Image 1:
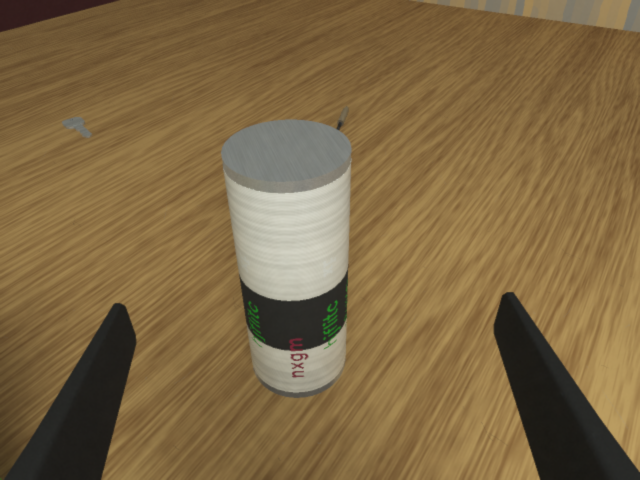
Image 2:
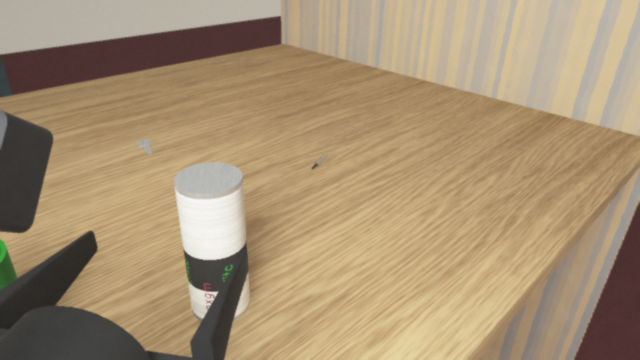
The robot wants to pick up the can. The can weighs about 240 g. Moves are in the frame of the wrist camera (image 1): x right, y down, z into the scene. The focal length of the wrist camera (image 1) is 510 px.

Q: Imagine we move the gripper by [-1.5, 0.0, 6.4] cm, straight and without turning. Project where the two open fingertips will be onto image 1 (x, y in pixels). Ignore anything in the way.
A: [154, 295] and [402, 288]

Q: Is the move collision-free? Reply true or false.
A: true
